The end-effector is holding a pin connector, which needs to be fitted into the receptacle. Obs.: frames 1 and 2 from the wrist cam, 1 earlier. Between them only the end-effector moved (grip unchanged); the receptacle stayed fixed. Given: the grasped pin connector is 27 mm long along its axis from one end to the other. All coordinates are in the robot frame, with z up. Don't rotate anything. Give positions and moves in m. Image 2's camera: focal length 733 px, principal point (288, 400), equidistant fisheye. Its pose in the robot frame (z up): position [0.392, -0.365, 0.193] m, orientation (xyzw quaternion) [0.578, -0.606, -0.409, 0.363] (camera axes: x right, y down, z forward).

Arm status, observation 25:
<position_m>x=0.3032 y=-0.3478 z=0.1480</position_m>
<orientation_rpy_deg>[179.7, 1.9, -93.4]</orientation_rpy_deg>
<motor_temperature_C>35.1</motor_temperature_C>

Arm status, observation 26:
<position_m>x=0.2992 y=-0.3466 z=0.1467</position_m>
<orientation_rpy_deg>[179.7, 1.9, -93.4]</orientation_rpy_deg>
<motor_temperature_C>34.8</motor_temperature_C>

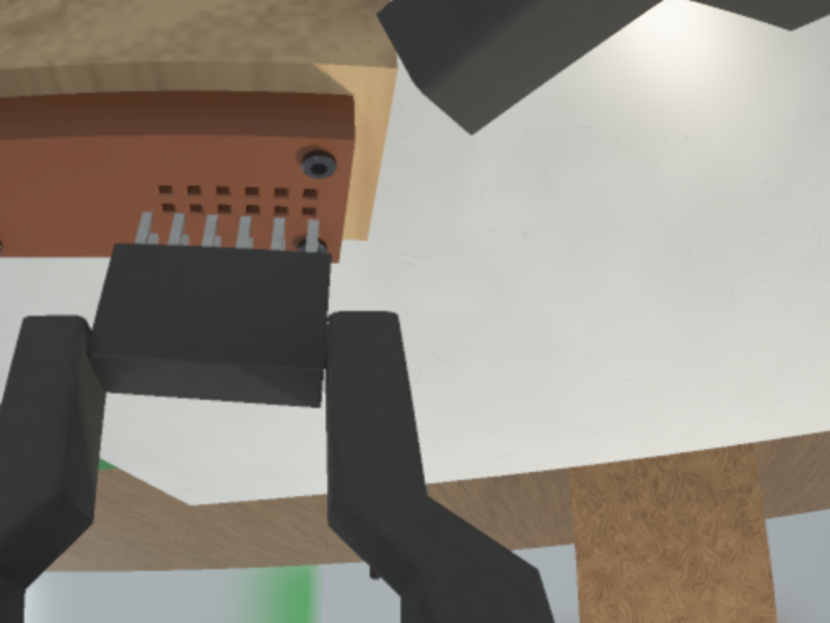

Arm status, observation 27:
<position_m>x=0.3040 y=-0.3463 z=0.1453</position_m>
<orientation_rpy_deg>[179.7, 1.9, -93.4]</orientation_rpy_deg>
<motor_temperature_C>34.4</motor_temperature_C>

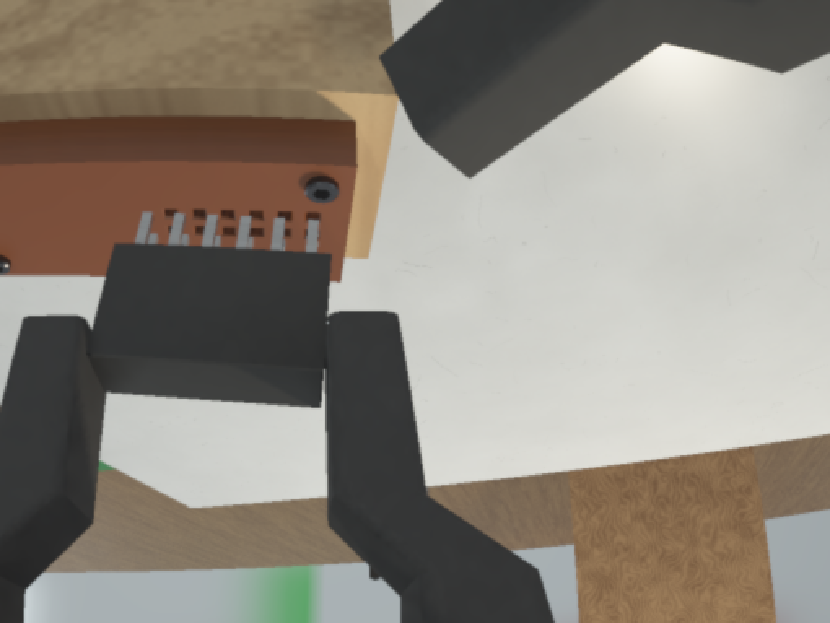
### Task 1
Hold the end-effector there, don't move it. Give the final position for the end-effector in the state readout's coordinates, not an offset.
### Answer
x=0.3040 y=-0.3463 z=0.1453
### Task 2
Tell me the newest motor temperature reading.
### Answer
34.4 C
